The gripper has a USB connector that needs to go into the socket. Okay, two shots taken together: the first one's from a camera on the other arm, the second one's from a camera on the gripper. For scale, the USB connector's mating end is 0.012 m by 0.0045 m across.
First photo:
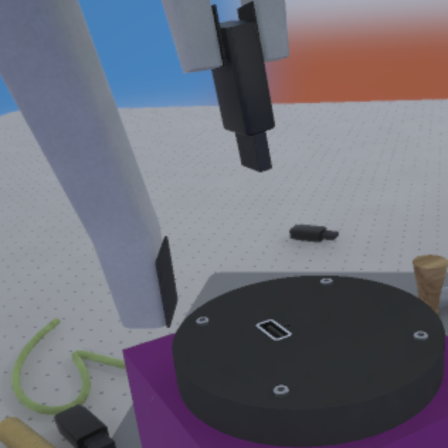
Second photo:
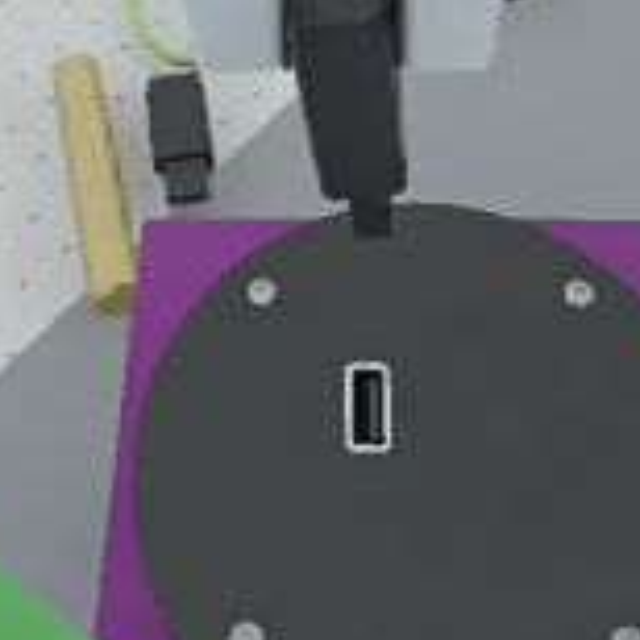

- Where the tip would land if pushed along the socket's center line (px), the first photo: [270, 327]
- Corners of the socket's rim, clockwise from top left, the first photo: [257, 325], [270, 320], [289, 334], [276, 339]
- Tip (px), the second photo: [372, 198]
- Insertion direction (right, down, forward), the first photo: [0.06, 0.89, 0.44]
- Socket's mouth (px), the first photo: [273, 329]
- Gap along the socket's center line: 56.1 mm
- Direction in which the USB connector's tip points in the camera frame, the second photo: [0.15, 0.66, 0.73]
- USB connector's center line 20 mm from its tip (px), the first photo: [244, 101]
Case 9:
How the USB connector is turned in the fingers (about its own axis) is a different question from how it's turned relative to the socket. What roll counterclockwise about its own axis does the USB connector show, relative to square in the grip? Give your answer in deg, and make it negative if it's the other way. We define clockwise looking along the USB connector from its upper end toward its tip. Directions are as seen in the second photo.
+1
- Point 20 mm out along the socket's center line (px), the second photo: [369, 346]
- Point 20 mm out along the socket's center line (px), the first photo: [269, 276]
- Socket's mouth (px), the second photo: [368, 406]
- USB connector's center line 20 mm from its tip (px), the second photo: [355, 98]
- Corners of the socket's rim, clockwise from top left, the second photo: [351, 368], [383, 369], [385, 445], [351, 445]
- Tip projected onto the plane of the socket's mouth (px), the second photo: [367, 395]
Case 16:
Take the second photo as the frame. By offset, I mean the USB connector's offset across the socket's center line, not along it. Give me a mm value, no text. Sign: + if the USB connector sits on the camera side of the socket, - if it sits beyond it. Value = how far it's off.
-1.7
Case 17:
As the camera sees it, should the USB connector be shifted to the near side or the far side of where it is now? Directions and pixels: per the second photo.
the near side
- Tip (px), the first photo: [256, 167]
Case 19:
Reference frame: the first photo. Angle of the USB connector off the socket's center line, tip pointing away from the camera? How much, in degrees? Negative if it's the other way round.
+3
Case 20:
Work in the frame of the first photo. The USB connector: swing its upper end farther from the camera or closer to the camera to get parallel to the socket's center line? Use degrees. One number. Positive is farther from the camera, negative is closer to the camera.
+3
